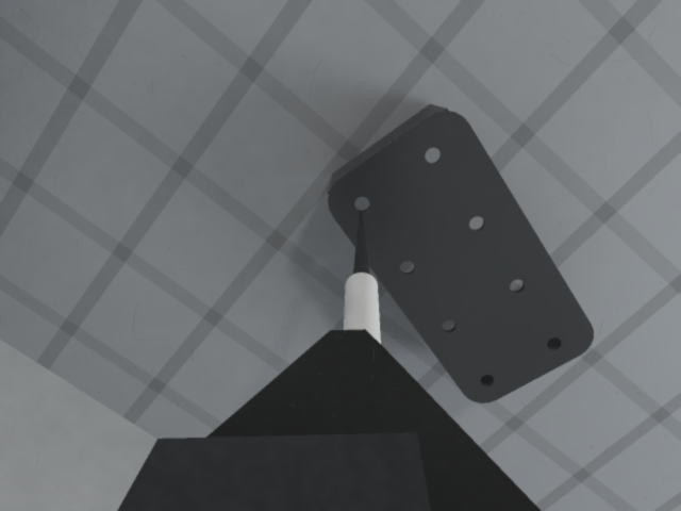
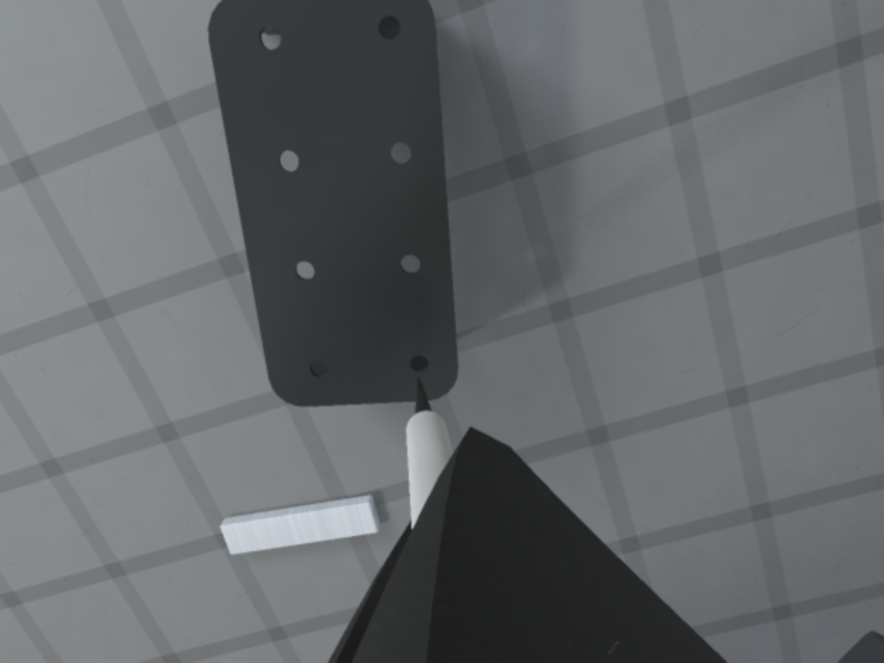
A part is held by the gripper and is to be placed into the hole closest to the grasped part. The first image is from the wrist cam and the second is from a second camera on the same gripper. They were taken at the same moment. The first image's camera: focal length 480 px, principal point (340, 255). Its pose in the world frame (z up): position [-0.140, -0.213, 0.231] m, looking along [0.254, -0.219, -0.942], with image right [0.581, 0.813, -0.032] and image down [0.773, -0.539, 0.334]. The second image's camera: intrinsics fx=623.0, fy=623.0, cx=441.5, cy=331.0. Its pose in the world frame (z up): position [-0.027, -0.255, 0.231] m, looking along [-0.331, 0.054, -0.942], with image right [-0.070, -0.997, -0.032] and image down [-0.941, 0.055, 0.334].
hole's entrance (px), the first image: (362, 204)
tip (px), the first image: (360, 211)
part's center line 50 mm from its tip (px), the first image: (361, 290)
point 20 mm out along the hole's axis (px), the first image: (362, 217)
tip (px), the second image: (418, 379)
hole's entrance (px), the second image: (419, 363)
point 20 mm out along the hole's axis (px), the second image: (414, 390)
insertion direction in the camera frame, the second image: [0.03, -0.33, 0.94]
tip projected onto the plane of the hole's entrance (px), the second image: (420, 364)
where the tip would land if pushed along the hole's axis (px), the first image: (360, 204)
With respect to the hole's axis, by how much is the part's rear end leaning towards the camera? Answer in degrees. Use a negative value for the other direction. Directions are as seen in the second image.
11
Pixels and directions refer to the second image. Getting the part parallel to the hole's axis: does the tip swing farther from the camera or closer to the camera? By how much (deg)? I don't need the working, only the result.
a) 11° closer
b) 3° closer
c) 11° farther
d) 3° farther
a
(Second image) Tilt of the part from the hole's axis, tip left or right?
left
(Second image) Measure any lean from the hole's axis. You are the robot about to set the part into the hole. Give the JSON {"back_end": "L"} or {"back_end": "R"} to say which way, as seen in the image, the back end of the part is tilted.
{"back_end": "R"}
